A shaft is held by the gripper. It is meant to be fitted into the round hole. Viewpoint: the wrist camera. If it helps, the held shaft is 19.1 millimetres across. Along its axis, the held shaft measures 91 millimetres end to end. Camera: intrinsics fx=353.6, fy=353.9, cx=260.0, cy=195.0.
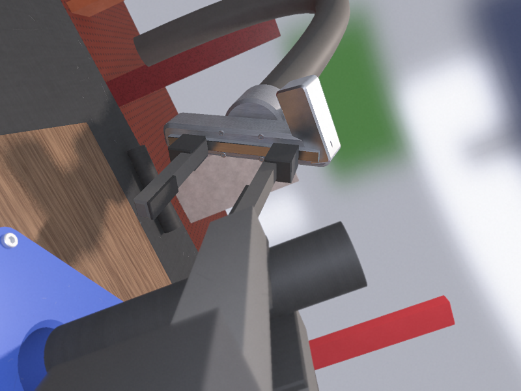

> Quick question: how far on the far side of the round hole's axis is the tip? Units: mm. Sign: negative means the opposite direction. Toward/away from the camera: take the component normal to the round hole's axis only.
-2.5
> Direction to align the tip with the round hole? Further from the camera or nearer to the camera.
Further
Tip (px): (68, 355)
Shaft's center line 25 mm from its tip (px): (141, 329)
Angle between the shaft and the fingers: 90 degrees
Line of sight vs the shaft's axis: 51 degrees
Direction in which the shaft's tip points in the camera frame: [-0.93, 0.36, 0.11]
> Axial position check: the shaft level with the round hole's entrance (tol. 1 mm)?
No
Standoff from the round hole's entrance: 7.6 mm
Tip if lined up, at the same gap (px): (74, 353)
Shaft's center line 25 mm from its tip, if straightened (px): (141, 329)
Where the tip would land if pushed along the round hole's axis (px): (47, 363)
